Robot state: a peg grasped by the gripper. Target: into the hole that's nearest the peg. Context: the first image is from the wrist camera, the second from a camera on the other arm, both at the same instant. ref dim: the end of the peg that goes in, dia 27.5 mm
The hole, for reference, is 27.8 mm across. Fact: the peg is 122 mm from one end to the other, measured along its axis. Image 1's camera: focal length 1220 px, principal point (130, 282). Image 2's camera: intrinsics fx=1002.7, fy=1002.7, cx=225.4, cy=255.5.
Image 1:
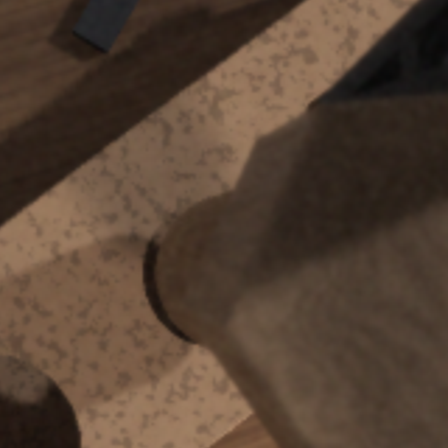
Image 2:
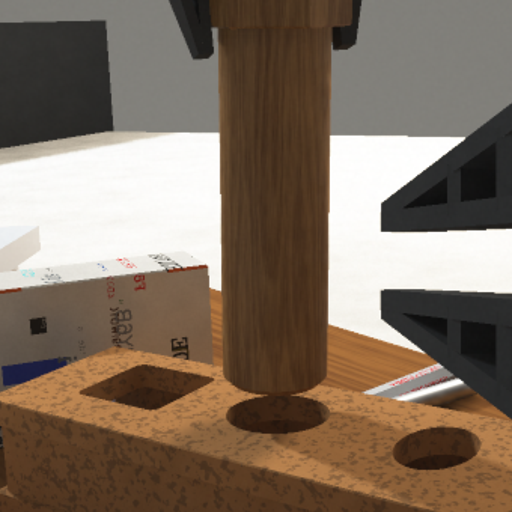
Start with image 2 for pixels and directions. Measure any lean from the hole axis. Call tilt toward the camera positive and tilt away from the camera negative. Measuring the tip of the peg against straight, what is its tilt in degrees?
-2°
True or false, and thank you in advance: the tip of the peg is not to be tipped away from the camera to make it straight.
True
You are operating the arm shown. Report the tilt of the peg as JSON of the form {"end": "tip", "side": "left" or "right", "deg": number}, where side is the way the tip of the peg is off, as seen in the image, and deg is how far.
{"end": "tip", "side": "left", "deg": 2}
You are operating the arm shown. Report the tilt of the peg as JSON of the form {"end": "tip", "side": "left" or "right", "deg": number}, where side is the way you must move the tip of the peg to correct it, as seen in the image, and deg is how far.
{"end": "tip", "side": "right", "deg": 2}
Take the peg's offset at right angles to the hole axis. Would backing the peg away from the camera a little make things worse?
Yes
